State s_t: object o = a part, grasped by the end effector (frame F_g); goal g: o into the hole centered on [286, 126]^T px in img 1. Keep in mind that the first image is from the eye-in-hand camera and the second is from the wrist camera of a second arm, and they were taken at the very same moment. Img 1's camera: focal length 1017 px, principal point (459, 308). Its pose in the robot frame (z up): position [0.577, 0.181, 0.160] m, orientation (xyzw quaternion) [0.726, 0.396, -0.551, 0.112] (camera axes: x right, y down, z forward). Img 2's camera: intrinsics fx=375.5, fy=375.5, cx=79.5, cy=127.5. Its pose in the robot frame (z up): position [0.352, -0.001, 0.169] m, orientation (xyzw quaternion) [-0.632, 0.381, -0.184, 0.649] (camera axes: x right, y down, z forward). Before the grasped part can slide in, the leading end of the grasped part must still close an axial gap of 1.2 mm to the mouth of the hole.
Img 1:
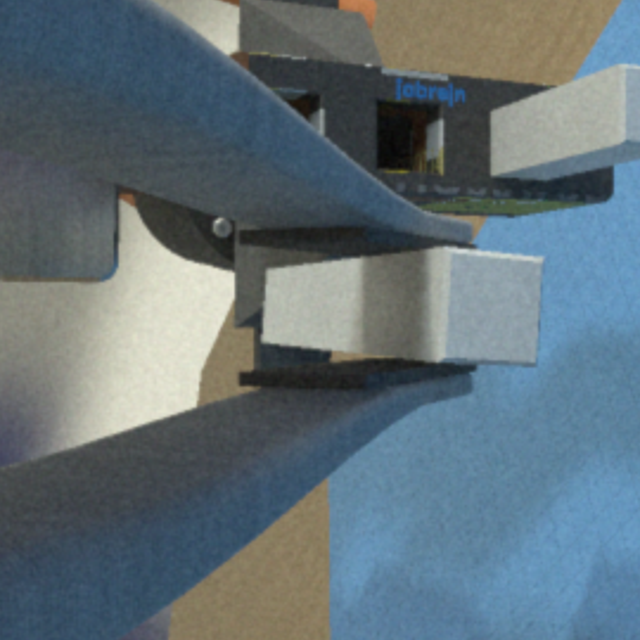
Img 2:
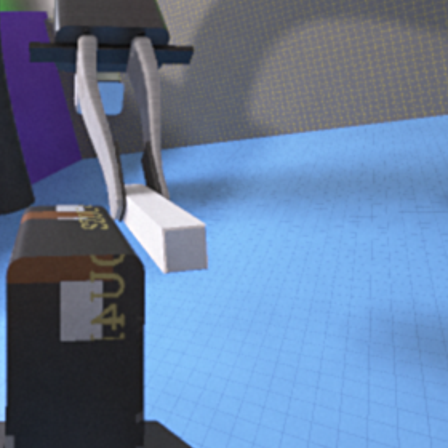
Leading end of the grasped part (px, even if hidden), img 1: (298, 308)
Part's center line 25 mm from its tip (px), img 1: (344, 308)
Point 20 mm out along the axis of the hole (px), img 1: (320, 107)
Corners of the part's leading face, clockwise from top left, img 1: (269, 273), (331, 279), (327, 342), (264, 338)
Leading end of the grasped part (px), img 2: (185, 249)
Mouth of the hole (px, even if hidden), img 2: (70, 246)
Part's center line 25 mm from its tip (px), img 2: (160, 226)
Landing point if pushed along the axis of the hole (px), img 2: (187, 251)
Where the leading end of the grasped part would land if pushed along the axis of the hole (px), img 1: (296, 308)
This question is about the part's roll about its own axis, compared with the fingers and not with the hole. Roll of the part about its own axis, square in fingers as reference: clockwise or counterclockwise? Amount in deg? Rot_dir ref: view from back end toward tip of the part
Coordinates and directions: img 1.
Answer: 4° clockwise
